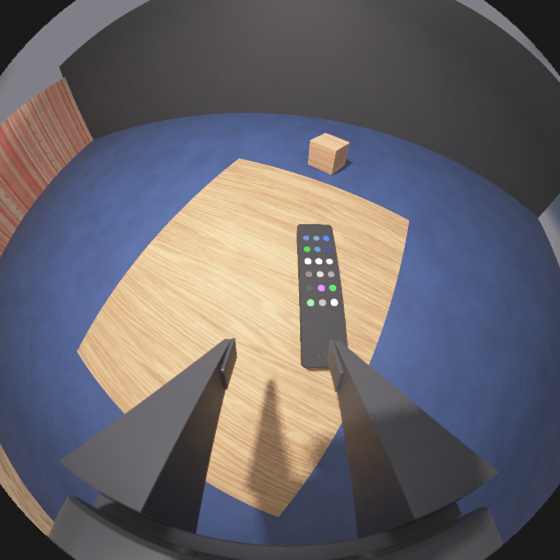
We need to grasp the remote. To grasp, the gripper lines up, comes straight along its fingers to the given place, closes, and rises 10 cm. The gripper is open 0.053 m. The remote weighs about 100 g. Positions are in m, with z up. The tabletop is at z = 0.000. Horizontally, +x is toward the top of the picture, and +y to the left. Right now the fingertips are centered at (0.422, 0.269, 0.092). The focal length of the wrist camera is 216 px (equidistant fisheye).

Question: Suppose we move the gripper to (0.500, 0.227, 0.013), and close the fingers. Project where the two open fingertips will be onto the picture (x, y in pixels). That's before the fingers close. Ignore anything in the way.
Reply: (296, 285) and (345, 286)

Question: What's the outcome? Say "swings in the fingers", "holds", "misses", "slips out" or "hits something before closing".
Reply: holds

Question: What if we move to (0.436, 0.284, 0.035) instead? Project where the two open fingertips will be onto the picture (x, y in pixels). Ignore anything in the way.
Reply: (233, 341) and (295, 343)

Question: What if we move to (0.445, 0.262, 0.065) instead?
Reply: (255, 323) and (328, 324)

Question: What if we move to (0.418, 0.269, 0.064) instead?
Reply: (244, 359) and (320, 361)

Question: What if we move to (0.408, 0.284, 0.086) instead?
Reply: (212, 370) and (301, 375)

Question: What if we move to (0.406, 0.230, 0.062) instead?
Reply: (299, 377) and (371, 373)

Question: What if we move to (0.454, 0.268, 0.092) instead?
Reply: (240, 297) and (325, 299)

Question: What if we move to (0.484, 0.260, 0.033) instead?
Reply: (262, 291) and (319, 292)

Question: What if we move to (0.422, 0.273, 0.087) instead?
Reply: (231, 348) and (320, 351)
